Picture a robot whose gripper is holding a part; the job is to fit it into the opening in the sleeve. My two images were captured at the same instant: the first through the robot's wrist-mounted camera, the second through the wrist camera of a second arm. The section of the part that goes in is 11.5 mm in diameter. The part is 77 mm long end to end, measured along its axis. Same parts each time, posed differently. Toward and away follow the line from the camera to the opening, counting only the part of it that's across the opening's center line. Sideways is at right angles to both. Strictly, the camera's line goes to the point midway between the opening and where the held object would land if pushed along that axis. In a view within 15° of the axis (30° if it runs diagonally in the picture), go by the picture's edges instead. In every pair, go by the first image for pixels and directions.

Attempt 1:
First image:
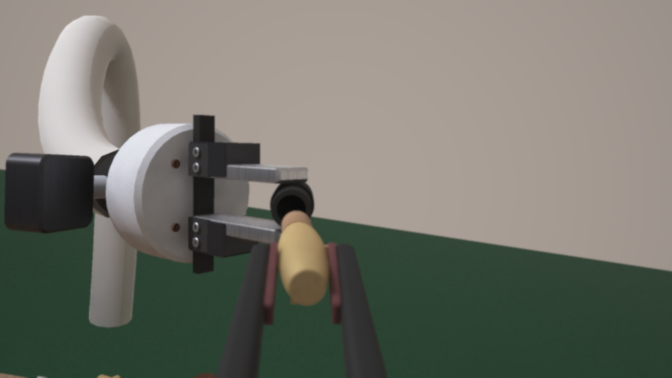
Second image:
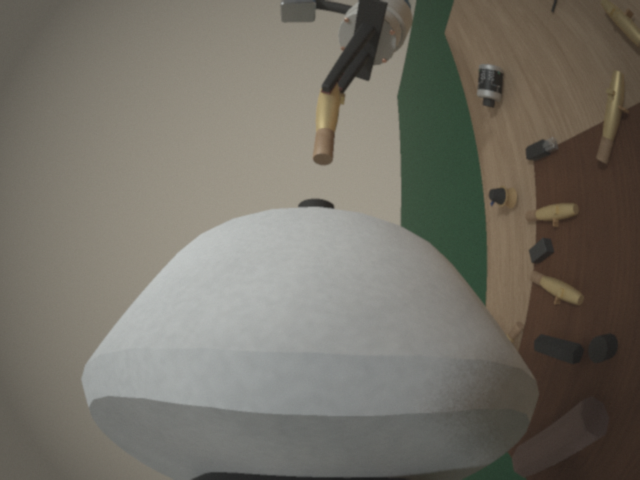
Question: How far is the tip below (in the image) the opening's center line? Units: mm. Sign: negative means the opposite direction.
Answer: 2.6
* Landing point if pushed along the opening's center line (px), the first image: (297, 215)
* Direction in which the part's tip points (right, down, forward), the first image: [-0.11, -0.14, 0.98]

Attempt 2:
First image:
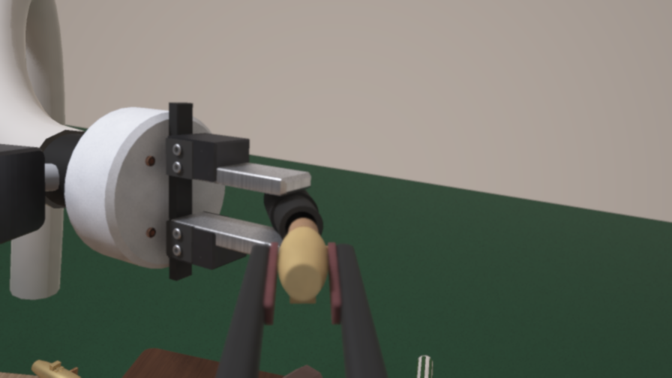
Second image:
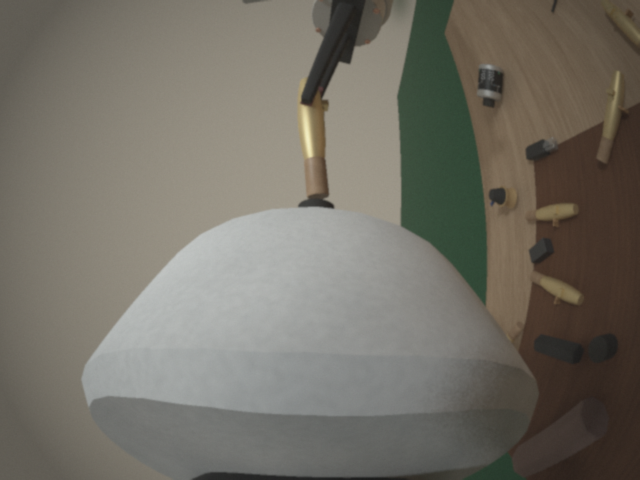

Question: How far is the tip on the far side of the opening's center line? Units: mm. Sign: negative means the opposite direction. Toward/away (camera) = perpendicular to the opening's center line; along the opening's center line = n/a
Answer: 0.6
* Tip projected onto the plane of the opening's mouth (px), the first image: (301, 228)
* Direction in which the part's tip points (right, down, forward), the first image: [-0.06, -0.08, 0.99]
